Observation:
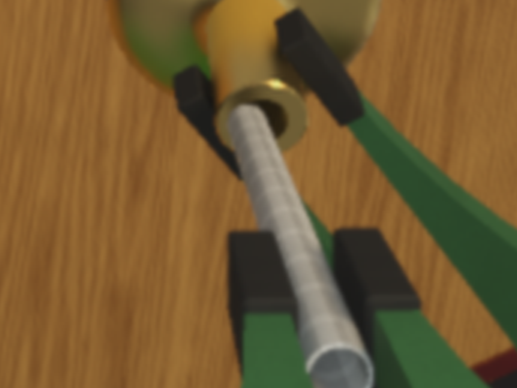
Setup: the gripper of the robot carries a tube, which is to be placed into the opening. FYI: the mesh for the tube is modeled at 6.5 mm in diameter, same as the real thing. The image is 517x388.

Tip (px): (246, 123)
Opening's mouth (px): (262, 121)
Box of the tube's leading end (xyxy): [227, 105, 265, 142]
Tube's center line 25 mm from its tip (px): (260, 161)
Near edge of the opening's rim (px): (259, 99)
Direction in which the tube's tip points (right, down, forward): [-0.02, -0.15, 0.99]
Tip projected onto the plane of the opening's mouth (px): (244, 109)
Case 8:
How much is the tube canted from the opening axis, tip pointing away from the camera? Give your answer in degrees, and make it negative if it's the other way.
22
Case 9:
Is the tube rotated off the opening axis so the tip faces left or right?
Left
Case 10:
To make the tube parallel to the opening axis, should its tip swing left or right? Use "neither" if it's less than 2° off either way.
Right
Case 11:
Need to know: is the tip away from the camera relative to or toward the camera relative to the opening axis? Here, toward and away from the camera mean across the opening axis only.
Toward
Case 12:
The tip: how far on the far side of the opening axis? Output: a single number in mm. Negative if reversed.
-2.9
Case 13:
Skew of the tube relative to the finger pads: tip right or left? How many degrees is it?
0°
